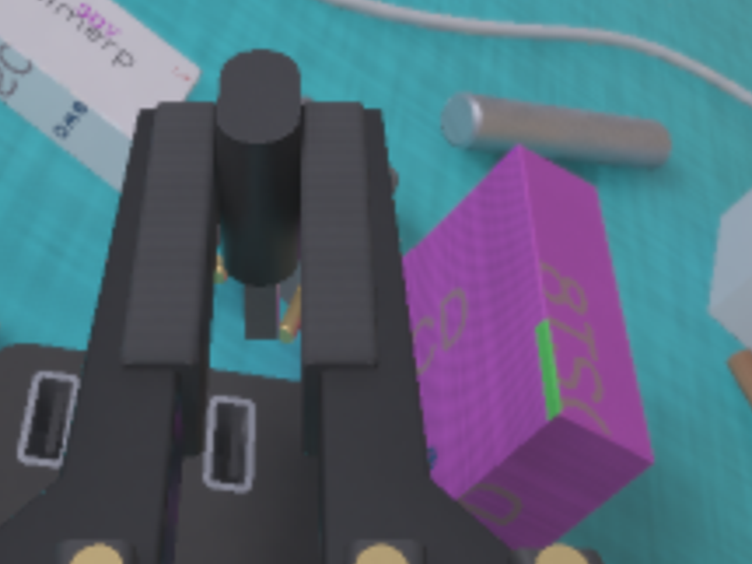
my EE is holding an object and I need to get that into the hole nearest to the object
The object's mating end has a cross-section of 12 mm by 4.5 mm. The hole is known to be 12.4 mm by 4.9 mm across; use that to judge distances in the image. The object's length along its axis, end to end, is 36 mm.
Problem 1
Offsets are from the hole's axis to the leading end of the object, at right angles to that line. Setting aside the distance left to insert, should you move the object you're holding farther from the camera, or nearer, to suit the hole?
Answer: Farther
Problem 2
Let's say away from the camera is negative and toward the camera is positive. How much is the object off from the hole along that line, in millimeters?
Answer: +1.1 mm
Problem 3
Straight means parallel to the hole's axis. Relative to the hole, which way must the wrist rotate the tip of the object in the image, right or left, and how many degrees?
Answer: Left, 11.2 degrees
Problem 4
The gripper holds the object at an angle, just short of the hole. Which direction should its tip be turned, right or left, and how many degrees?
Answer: Left, 11.2 degrees
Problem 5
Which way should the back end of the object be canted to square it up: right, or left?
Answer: It should be canted right.
